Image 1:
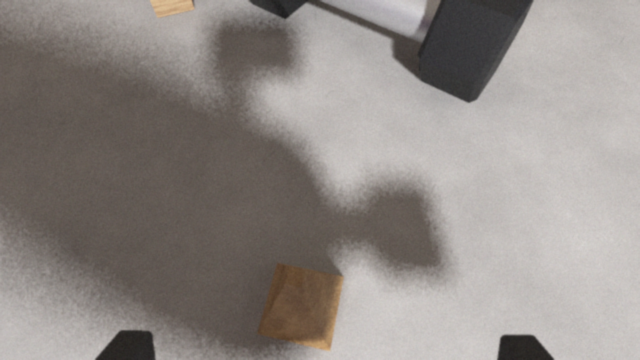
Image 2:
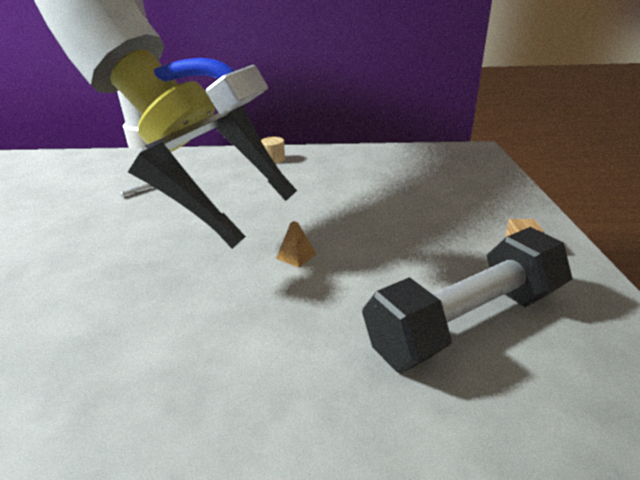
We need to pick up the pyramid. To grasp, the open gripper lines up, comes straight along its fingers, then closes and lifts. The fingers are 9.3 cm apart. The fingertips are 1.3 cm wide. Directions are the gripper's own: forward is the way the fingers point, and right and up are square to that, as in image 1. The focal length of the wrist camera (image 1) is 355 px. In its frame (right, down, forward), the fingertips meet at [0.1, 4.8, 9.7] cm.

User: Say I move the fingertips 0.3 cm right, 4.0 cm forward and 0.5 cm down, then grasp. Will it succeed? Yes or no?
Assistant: Yes

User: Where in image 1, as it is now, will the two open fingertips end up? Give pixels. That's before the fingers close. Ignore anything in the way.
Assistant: [213, 292] and [455, 294]

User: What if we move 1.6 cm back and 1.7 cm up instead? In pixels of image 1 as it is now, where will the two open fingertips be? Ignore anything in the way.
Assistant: [114, 339] and [539, 344]

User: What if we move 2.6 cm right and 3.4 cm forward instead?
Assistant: [269, 289] and [525, 292]

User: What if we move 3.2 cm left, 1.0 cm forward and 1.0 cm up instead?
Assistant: [61, 300] and [376, 303]

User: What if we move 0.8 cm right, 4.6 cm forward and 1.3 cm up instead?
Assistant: [227, 242] and [466, 244]
